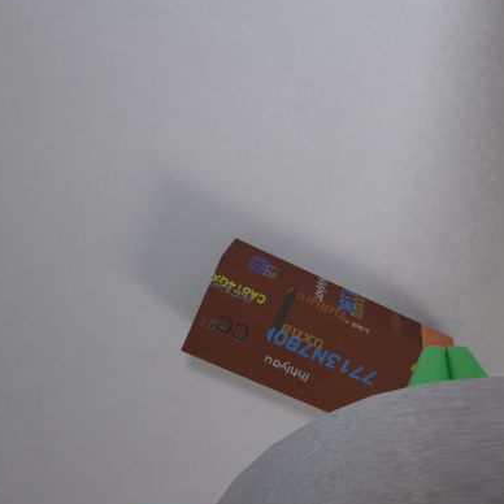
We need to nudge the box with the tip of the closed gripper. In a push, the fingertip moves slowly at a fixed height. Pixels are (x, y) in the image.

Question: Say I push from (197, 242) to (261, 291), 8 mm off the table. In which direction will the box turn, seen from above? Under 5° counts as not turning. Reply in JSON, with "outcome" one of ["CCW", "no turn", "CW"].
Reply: {"outcome": "no turn"}
